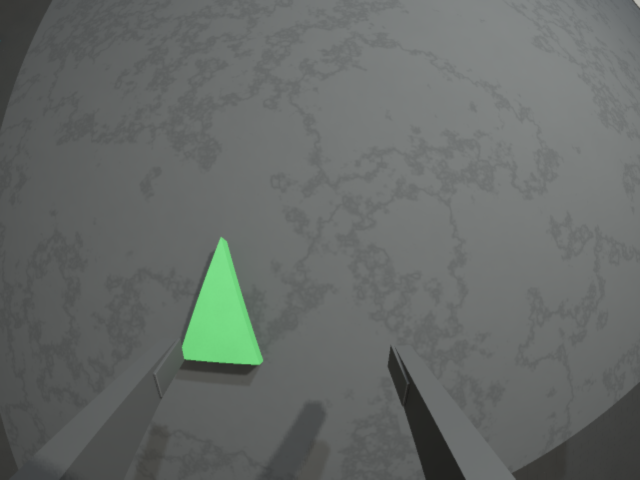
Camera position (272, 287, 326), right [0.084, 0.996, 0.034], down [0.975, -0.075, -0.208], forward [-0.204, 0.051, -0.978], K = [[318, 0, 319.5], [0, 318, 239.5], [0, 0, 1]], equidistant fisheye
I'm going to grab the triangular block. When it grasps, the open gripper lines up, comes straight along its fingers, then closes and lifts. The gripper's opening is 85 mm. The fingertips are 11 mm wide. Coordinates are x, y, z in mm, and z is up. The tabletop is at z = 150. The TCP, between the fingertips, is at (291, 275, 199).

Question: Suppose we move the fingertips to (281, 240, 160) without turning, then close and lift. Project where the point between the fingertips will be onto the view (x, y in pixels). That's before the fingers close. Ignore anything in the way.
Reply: (222, 328)

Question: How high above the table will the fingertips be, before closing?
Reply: 10 mm

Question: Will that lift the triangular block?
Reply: Yes

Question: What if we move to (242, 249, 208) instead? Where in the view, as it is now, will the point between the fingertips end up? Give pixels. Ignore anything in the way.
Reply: (206, 235)

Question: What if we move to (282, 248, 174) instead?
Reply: (229, 331)
